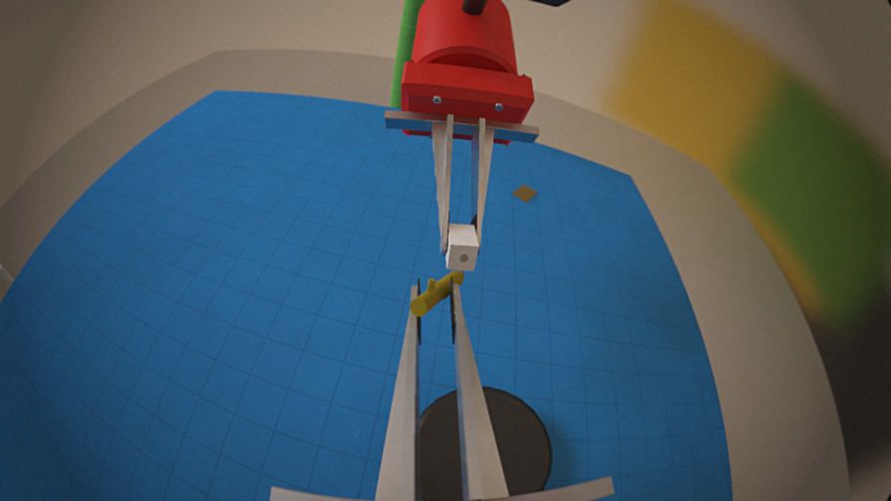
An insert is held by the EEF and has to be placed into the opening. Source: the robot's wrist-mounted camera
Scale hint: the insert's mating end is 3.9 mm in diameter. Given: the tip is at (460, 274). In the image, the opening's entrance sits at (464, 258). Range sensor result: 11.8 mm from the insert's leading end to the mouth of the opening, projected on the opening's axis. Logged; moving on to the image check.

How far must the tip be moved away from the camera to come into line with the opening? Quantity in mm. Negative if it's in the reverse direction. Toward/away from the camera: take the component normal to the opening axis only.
0.0

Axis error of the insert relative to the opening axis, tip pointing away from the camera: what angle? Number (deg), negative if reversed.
27

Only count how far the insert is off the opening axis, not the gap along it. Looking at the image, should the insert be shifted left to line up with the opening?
No

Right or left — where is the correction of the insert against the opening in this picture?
Right

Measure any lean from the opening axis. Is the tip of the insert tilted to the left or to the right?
The tip is tilted to the right.

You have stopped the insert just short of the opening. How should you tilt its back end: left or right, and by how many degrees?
Right, 19°
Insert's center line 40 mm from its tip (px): (423, 304)
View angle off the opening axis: 36°
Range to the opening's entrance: 15.0 cm
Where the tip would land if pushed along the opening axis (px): (458, 259)
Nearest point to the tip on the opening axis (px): (466, 274)
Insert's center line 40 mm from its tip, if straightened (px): (469, 346)
